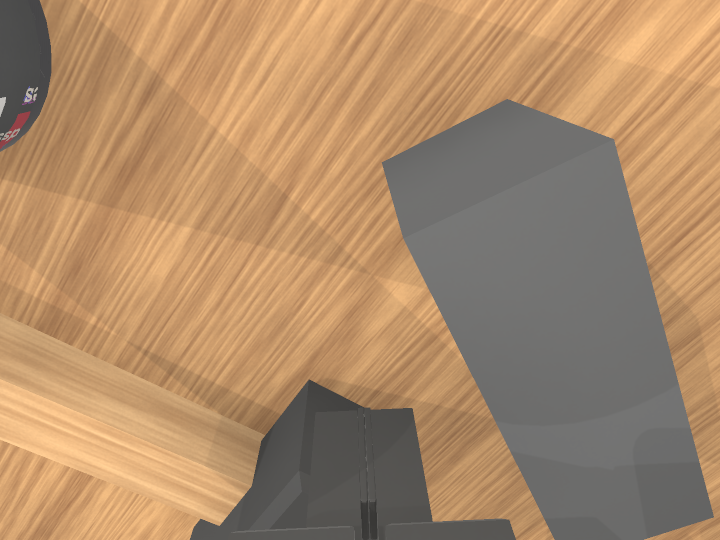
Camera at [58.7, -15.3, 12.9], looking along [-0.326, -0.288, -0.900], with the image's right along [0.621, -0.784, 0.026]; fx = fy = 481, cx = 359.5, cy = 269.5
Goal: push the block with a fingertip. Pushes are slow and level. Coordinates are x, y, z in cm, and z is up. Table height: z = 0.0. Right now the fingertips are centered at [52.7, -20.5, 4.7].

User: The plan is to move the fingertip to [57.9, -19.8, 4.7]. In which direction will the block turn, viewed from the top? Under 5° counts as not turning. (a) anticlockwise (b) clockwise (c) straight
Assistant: b
